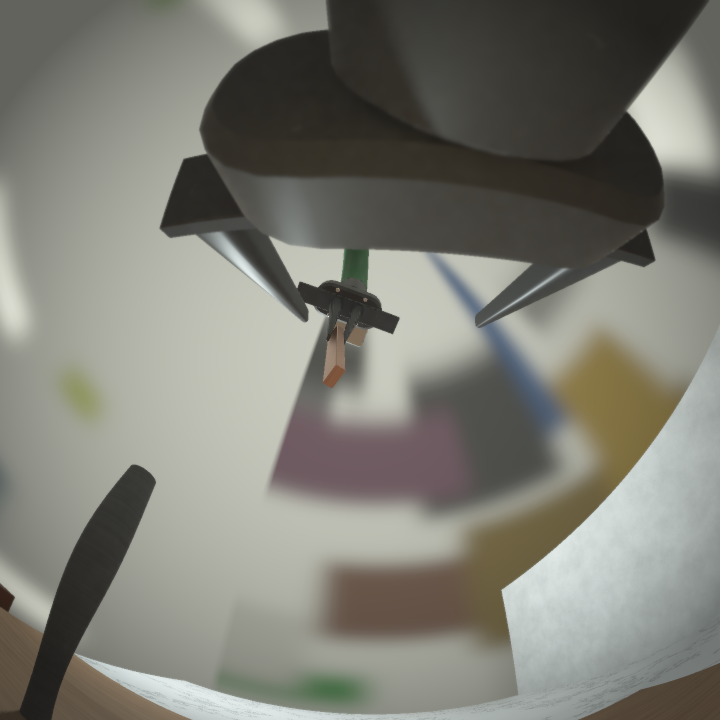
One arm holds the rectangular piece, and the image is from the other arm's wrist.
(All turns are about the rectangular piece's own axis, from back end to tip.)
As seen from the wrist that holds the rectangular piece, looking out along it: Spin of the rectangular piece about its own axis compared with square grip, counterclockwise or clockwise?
counterclockwise
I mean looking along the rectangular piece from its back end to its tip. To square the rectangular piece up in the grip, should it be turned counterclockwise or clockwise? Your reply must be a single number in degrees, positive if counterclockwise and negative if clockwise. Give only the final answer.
-16
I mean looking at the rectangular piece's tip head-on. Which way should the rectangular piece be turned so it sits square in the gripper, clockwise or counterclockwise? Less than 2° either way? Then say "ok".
counterclockwise
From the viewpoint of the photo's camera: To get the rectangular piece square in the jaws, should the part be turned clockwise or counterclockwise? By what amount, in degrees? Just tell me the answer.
counterclockwise, 16°
